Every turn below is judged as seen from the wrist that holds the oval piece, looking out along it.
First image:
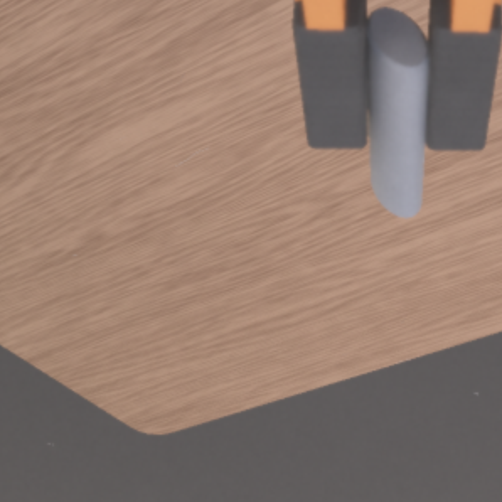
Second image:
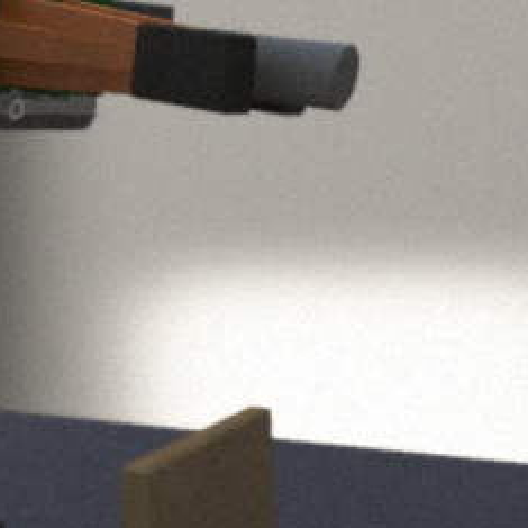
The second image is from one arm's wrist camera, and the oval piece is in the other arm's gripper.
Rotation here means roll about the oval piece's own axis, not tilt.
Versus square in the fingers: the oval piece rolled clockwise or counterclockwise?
Counterclockwise
